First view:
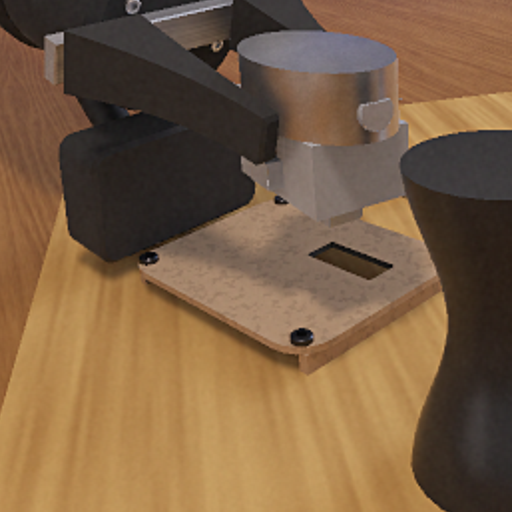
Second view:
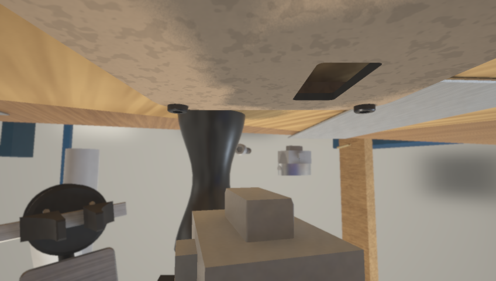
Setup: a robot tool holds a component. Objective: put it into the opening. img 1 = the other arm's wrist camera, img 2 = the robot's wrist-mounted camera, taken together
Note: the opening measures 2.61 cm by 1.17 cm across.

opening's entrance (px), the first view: (349, 260)
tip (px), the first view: (323, 208)
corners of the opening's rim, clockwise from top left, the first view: (306, 254), (332, 241), (395, 265), (369, 280)
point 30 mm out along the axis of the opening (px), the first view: (344, 168)
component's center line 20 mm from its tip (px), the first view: (318, 140)
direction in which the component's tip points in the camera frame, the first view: [0.09, 0.95, 0.30]
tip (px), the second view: (253, 192)
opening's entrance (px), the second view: (327, 85)
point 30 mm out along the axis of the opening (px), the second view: (331, 219)
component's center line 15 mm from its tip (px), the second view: (253, 254)
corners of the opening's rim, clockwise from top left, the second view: (318, 62), (384, 62), (333, 100), (291, 100)
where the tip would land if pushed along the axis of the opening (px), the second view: (253, 94)
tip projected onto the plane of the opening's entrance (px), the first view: (328, 289)

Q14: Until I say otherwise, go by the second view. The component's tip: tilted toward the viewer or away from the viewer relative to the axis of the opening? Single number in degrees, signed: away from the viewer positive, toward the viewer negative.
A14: 0

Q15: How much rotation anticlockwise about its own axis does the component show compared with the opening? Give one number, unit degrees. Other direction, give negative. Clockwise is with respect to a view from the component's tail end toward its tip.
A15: -15

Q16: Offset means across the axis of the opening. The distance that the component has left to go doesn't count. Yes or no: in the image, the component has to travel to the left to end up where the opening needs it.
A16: No

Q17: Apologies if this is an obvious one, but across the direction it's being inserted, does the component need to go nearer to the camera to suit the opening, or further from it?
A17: nearer

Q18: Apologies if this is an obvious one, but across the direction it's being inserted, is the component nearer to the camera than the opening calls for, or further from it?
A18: further

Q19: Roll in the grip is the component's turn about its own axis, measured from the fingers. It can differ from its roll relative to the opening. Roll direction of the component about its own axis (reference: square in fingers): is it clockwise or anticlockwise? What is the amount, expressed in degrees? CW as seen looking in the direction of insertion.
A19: clockwise, 15°
